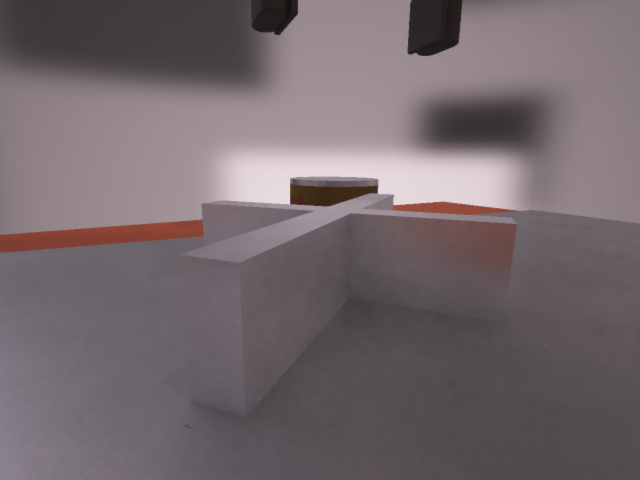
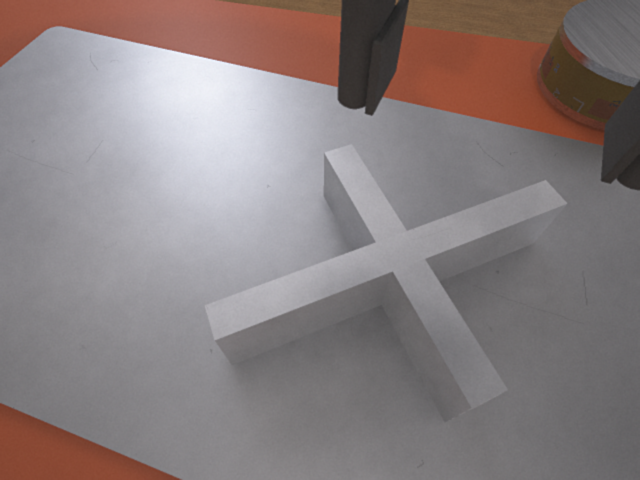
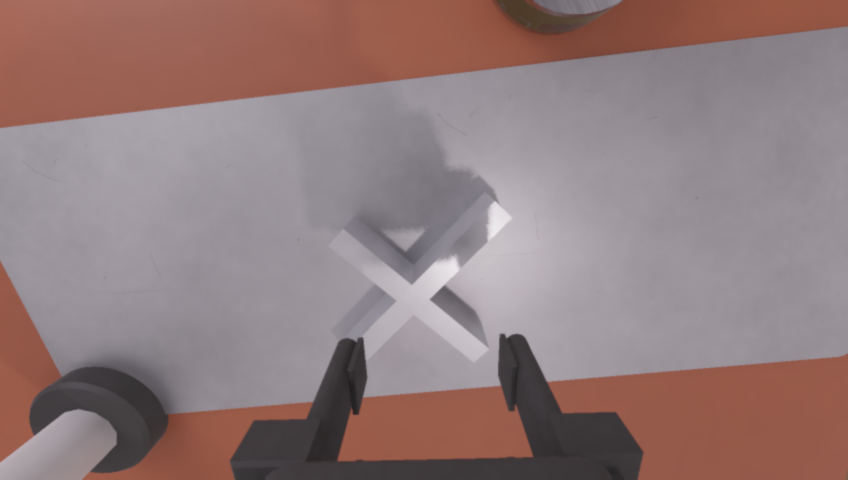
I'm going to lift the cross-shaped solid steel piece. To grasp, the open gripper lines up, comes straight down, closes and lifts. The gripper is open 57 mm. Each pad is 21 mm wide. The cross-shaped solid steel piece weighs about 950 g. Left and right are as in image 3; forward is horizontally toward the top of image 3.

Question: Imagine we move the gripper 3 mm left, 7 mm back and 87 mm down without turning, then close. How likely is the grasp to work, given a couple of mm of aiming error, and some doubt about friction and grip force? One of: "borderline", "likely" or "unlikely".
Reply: borderline

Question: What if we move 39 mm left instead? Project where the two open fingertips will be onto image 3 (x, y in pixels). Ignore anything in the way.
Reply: (275, 357) and (406, 354)

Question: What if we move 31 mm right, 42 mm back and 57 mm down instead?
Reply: (433, 356) and (524, 354)

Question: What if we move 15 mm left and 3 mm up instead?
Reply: (328, 362) and (463, 359)

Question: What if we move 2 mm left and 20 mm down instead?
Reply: (368, 331) and (485, 328)

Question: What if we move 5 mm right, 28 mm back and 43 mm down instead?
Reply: (389, 351) and (487, 348)

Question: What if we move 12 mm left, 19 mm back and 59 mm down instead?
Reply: (364, 322) and (457, 319)

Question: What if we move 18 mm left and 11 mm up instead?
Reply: (315, 374) and (457, 371)
